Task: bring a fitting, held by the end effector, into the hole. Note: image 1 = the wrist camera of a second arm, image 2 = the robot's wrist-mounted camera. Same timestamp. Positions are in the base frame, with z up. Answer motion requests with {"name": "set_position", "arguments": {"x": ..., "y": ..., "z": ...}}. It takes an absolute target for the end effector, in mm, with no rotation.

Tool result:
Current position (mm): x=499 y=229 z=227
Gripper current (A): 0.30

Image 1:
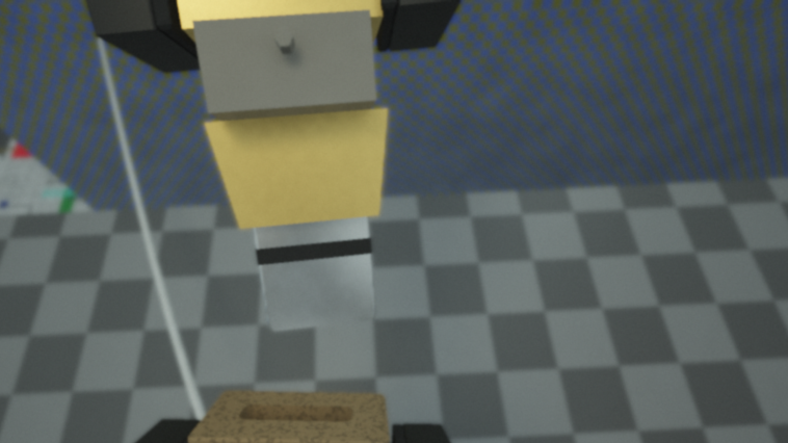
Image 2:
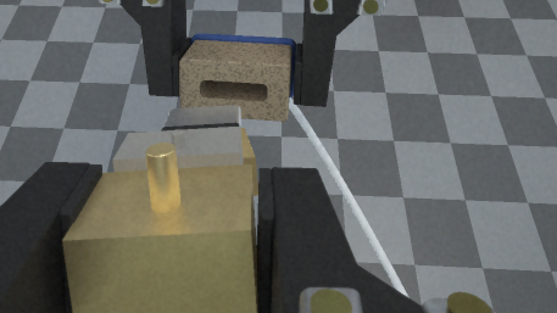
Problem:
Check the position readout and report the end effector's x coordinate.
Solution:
499
